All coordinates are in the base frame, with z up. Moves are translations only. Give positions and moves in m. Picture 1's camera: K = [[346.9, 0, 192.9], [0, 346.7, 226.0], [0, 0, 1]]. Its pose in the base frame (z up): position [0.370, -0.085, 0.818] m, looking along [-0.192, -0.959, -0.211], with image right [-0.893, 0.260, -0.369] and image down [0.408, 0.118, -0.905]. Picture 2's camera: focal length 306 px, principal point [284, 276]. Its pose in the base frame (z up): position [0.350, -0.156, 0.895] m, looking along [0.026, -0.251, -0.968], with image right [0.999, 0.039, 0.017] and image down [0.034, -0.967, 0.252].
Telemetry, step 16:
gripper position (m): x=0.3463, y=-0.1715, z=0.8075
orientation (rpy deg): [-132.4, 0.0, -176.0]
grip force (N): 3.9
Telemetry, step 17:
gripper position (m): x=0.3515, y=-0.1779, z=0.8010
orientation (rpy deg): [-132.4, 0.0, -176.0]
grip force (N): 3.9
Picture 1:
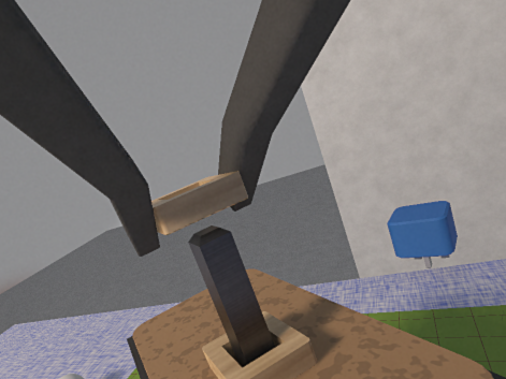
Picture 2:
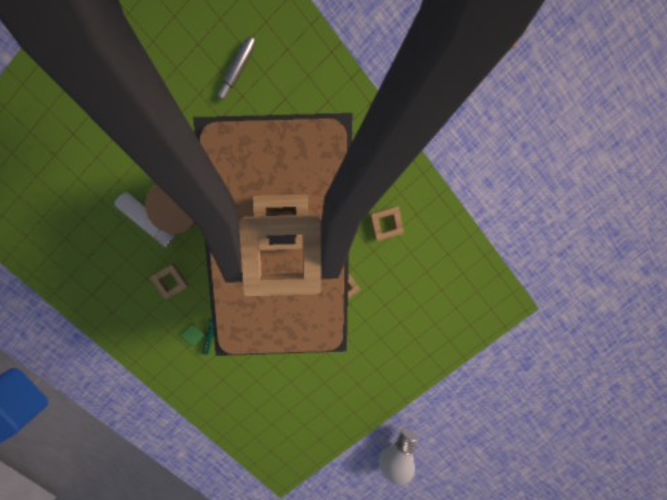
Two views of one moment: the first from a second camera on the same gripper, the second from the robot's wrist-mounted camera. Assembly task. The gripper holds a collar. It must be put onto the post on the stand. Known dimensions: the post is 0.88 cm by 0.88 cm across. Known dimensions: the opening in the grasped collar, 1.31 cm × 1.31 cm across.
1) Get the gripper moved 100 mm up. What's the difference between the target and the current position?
x=0.0000, y=0.0000, z=0.1000
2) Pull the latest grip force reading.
3.9 N
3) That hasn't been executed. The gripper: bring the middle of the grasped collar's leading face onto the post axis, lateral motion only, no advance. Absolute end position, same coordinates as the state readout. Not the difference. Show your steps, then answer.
Now at x=0.3515, y=-0.1779, z=0.8010
Move by x=0.0000, y=0.0061, z=0.0000
x: 0.3515 + 0.0000 = 0.3515
y: -0.1779 + 0.0061 = -0.1718
z: 0.8010 + 0.0000 = 0.8010
Final answer: x=0.3515, y=-0.1718, z=0.8010
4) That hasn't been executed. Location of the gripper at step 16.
x=0.3463, y=-0.1715, z=0.8075
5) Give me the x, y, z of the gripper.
x=0.3515, y=-0.1779, z=0.8010
